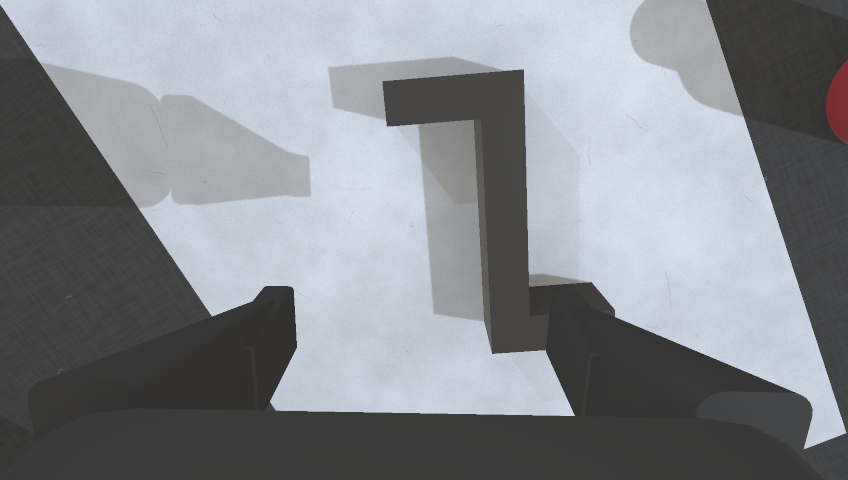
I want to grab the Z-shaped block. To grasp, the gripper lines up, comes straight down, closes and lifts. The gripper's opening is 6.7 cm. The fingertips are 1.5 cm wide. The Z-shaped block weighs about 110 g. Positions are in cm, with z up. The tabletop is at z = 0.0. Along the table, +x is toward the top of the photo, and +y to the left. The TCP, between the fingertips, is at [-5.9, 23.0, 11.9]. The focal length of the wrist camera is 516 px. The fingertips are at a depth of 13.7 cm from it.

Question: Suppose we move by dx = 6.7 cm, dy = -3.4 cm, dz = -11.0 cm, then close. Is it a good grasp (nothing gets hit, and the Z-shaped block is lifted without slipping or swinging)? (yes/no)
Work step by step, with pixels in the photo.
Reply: Open fingertips: [425, 68] and [579, 71]
Their height above the table: 0.9 cm
Way in: a finger hits the Z-shaped block at [405, 79].
Answer: no

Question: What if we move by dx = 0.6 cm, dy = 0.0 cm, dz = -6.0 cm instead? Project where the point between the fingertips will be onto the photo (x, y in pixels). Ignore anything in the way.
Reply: [423, 236]

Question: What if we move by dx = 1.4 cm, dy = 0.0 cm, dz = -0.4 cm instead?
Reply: [422, 266]

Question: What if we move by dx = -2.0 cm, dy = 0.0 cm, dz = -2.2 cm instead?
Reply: [422, 348]

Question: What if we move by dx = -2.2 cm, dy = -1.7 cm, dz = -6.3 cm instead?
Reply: [465, 302]

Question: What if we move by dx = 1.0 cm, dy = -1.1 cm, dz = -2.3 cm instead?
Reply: [457, 257]

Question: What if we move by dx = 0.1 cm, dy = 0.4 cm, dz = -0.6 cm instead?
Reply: [406, 307]

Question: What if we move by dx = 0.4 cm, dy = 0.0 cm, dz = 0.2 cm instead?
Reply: [421, 308]
